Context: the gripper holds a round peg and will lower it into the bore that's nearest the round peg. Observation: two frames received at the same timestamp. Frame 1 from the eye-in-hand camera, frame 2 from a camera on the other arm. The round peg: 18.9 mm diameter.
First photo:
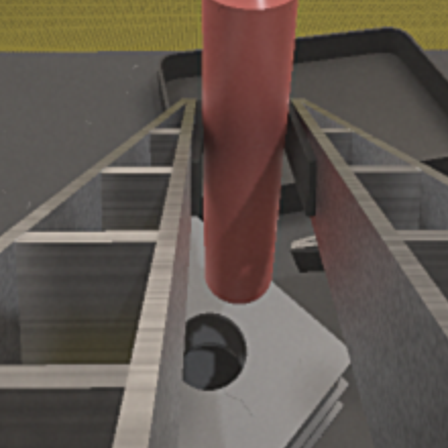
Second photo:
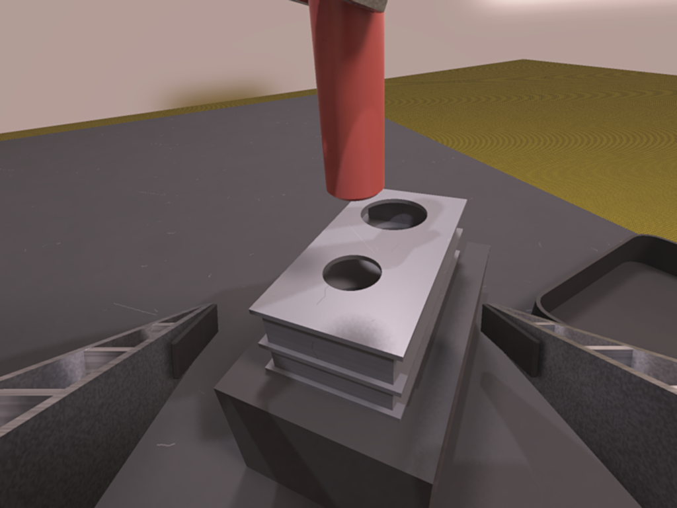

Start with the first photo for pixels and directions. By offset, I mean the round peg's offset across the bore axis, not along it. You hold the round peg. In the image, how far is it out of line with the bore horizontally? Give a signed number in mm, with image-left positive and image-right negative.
-8 mm
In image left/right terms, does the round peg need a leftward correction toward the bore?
Yes
